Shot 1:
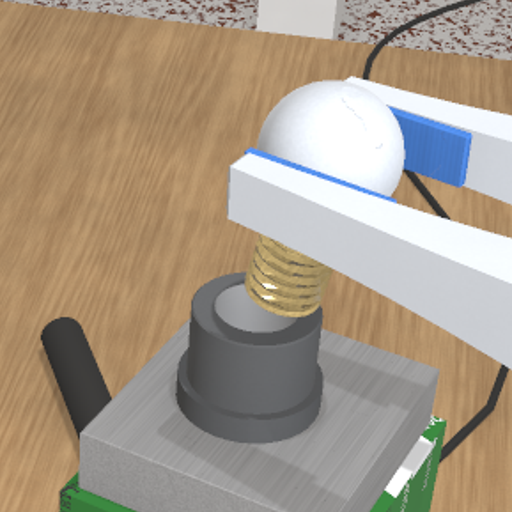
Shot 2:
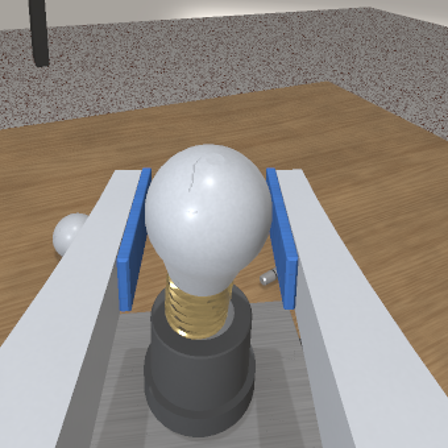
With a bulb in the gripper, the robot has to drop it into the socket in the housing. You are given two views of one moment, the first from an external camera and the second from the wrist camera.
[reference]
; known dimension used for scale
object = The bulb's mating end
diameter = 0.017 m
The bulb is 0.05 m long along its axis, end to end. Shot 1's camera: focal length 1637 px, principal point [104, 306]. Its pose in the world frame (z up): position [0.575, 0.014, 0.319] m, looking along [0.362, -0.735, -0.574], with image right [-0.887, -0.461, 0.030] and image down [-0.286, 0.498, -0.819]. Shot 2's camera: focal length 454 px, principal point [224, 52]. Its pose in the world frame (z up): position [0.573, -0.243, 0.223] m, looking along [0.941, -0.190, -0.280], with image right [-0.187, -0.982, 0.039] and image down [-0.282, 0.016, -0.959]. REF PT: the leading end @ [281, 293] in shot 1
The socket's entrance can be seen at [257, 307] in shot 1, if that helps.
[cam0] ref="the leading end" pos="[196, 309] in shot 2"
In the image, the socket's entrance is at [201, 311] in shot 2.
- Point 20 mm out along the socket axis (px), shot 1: [265, 229]
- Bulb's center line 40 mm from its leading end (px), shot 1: [336, 135]
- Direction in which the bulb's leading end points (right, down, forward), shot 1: [-0.20, 0.77, 0.60]
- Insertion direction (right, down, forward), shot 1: [-0.03, 0.82, 0.57]
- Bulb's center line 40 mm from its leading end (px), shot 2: [210, 193]
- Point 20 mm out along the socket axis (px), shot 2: [203, 251]
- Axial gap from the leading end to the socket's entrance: 7.2 mm
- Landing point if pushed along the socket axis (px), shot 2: [195, 330]
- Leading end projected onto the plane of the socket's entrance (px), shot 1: [278, 321]

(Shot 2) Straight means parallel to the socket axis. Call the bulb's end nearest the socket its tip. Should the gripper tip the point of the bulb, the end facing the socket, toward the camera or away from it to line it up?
Toward the camera

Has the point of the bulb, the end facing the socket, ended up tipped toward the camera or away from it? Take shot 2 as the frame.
Away from it

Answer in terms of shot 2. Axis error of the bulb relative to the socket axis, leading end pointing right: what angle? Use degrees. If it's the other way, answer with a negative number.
-4

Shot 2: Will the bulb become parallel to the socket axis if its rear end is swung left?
Yes

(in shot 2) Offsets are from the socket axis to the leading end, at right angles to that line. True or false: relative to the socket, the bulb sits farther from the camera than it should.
False

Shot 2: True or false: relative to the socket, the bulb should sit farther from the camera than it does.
True

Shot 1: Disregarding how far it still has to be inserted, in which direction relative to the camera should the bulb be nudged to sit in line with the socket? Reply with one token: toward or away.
away

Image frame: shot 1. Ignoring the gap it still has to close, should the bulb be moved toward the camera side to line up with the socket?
No

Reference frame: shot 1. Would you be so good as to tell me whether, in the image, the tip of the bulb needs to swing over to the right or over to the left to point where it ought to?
It needs to swing 10° over to the right.

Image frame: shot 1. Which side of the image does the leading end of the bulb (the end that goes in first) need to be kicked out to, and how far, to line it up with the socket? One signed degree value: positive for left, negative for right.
-10°
